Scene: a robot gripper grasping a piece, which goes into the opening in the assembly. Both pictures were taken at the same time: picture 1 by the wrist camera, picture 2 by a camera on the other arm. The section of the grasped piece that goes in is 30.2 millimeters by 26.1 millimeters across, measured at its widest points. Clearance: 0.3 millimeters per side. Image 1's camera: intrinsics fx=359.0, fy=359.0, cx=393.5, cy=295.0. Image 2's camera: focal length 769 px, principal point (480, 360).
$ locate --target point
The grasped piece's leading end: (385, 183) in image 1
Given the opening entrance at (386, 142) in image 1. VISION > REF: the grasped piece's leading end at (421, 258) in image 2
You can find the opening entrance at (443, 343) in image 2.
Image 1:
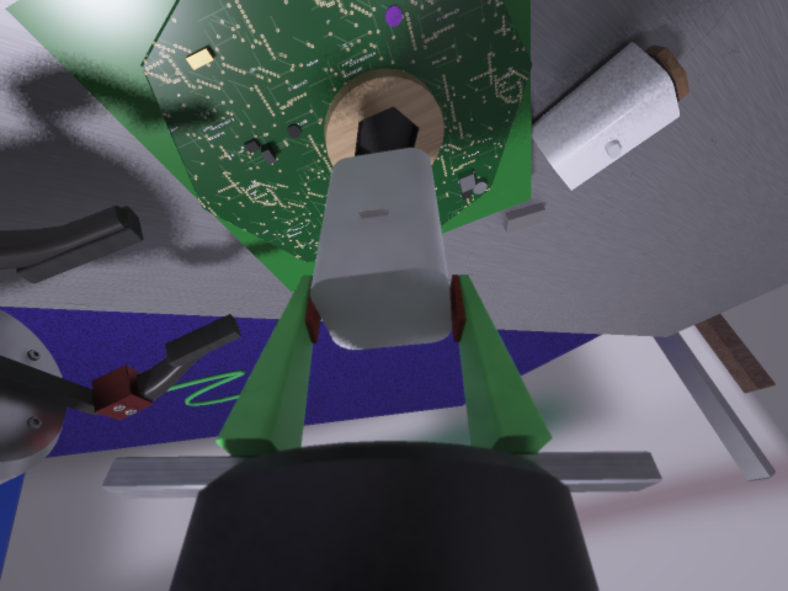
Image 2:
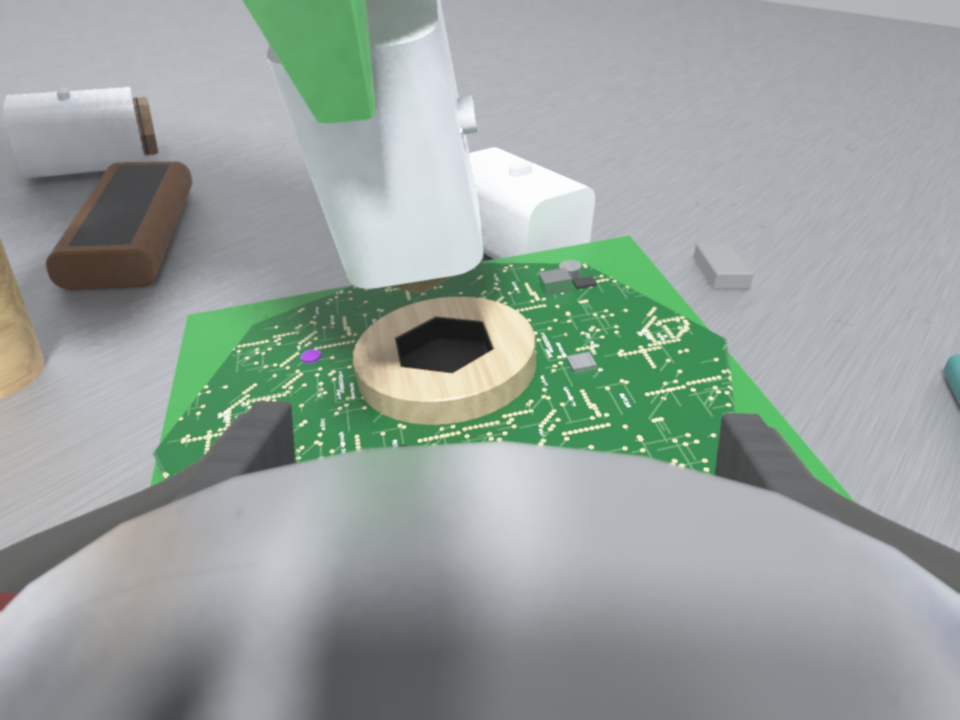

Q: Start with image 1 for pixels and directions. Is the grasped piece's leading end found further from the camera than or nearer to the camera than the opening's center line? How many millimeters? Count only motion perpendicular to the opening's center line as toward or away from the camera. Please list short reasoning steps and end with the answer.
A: Image 1: tip at (385, 183), opening at (386, 142)
Image 2: tip at (421, 258), opening at (443, 343)
Let g be the gap along the axis, d the offset away from image 1's camera, and s the offset to the right in image 1
s ≈ -6.0 mm
In image 1 it looks 14.0 mm out along the axis: 0.52 g + 0.85 d + 0.03 s = 14.0
In image 2 it looks 23.2 mm out along the axis: 0.83 g + 0.02 d + 0.55 s = 23.2
Solving: g = 32.0 mm, d = -2.9 mm
So: Nearer, 2.9 mm
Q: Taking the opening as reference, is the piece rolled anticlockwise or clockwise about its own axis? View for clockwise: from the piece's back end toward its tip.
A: Clockwise
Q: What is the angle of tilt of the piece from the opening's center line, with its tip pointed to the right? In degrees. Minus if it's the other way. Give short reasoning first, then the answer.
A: Tip at (385, 183)
50 mm back along its center line: (385, 275)
If it were straight, that would be at (415, 277)
The difference has a component of 27.2 px to the left
At about 3.19 px/mm, that's 27.2 / 3.19 = 8.5 mm
Its back end leans asin(8.5 / 50) = 10° that way, so its tip points to the right
So: 10
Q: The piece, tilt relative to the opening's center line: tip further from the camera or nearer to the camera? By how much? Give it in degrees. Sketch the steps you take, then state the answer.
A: Tip at (385, 183)
50 mm back along its center line: (385, 275)
If it were straight, that would be at (415, 277)
The difference has a component of 9.4 px nearer to the camera
At about 2.01 px/mm, that's 9.4 / 2.01 = 4.7 mm
Its back end leans asin(4.7 / 50) = 5° that way, so its tip points further from the camera
So: Further, 5°
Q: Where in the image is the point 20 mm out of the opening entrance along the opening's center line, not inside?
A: (395, 167)
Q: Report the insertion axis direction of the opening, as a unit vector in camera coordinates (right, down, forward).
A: [-0.20, -0.78, 0.59]
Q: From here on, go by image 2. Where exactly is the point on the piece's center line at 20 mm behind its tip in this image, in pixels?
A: (404, 196)
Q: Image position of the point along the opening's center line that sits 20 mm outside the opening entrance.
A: (434, 285)
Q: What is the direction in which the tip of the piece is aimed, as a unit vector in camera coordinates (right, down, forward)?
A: [0.16, 0.69, 0.71]
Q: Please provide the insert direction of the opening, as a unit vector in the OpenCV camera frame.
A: [0.09, 0.81, 0.58]
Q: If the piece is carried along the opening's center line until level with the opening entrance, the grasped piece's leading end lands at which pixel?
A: (436, 356)
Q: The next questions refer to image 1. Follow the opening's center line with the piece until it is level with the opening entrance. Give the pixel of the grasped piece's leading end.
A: (372, 141)
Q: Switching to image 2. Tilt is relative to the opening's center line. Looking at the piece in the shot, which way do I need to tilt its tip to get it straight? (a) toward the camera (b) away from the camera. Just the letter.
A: a
